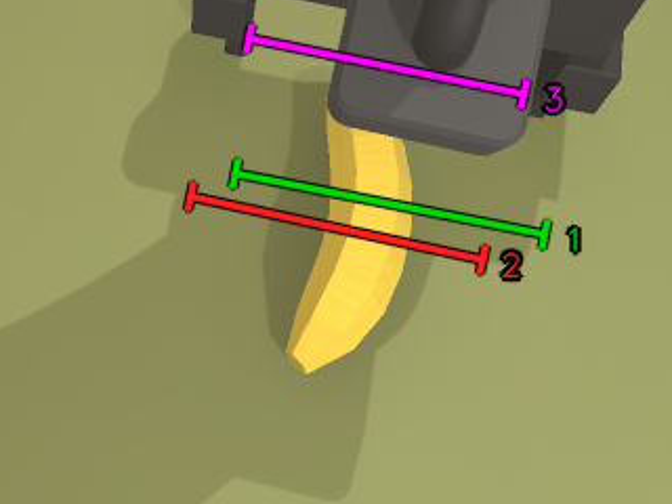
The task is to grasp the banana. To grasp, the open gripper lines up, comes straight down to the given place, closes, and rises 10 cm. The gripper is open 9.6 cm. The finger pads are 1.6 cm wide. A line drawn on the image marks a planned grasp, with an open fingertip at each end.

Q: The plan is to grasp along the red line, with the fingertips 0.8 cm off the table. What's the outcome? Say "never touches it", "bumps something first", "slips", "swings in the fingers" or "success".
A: success
